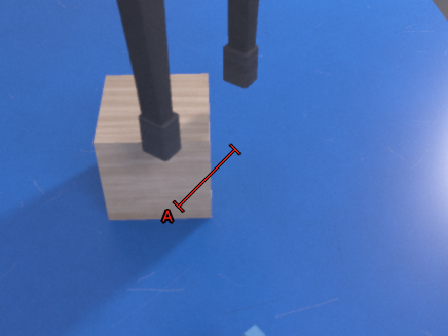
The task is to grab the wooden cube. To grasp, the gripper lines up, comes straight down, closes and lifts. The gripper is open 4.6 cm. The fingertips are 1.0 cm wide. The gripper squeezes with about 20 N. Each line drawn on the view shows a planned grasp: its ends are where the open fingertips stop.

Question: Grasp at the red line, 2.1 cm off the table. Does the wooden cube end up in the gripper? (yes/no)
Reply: no
